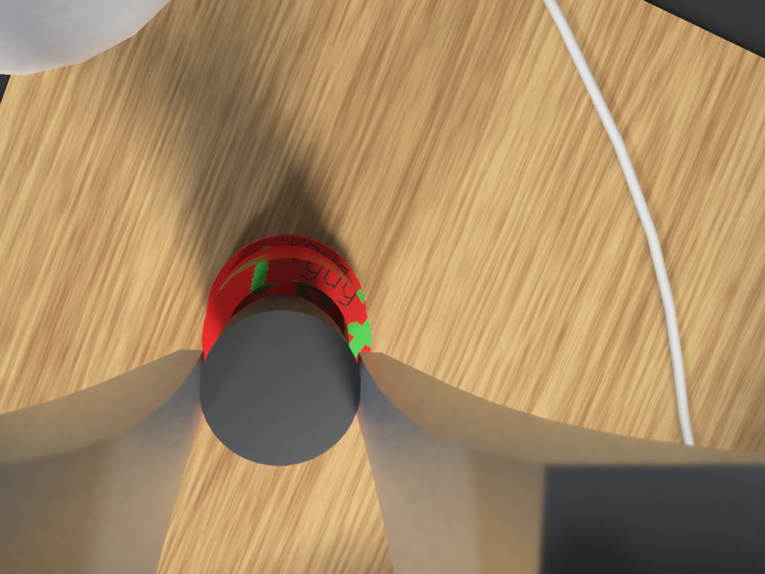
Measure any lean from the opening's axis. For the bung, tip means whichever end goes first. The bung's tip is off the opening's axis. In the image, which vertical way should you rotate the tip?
Down
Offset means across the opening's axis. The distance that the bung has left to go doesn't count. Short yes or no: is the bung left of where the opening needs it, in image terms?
Yes
